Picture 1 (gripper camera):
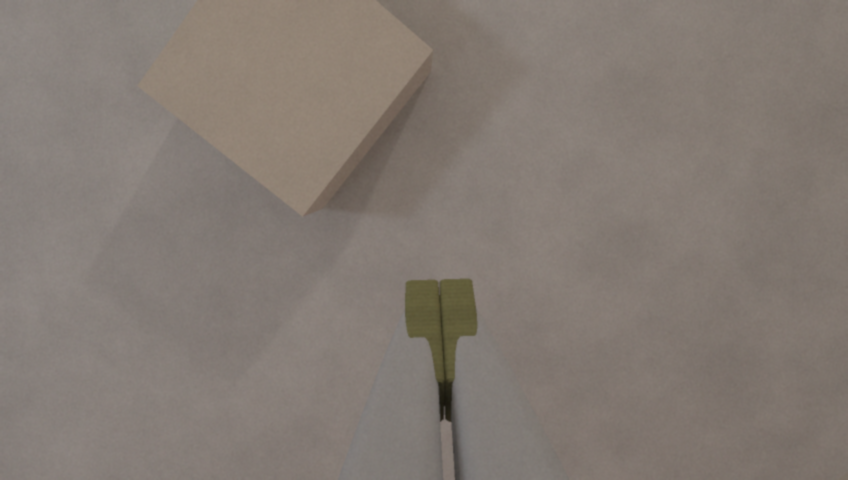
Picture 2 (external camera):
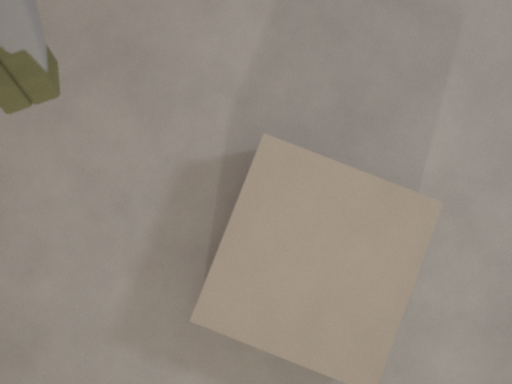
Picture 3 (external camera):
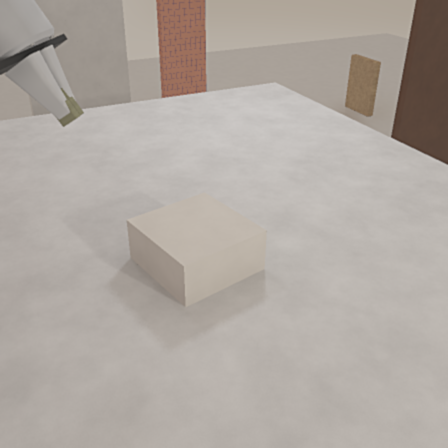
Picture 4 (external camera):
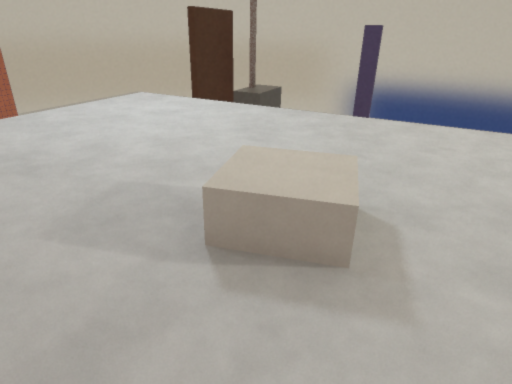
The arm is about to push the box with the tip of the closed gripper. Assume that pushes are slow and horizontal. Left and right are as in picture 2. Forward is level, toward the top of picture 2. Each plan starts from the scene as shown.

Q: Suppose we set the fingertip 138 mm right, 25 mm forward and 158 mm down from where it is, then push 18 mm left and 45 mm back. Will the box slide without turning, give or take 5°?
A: Yes

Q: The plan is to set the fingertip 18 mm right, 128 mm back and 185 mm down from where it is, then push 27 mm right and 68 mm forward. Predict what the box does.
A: It slides, and turns clockwise by about 35° (seen from above).

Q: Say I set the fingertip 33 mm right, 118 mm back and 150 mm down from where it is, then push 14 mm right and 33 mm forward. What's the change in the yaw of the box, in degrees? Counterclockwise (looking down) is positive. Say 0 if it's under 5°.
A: -14
